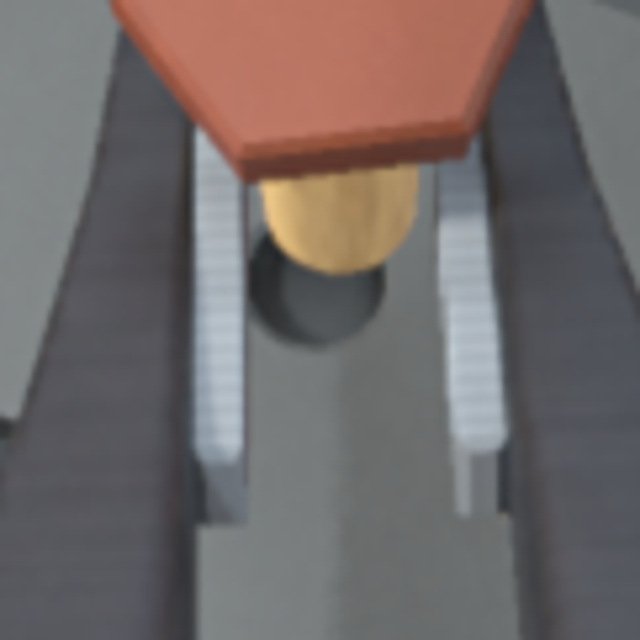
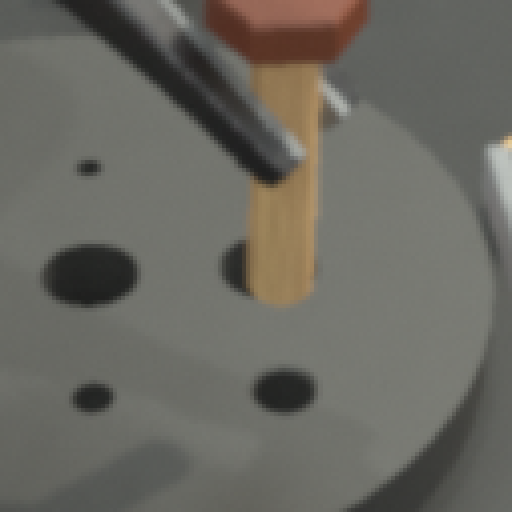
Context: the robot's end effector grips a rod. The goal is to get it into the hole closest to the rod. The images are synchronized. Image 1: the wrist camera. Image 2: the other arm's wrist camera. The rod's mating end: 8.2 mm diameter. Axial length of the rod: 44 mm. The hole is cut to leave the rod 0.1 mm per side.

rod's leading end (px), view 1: (340, 198)
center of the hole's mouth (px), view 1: (316, 275)
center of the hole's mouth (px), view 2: (283, 389)
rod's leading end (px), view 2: (280, 284)
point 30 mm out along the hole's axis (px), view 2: (288, 216)
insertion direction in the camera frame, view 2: [0.01, 0.75, 0.66]
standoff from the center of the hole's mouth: 2.00 cm
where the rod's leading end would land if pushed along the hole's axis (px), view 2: (278, 396)
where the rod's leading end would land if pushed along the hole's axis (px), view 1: (343, 273)
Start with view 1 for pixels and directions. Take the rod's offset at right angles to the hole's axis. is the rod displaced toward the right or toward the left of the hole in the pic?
toward the right
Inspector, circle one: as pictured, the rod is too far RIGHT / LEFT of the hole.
Right
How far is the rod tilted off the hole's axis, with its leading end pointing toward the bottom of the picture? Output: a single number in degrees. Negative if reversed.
0.0
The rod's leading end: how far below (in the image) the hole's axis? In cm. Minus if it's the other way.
-0.01
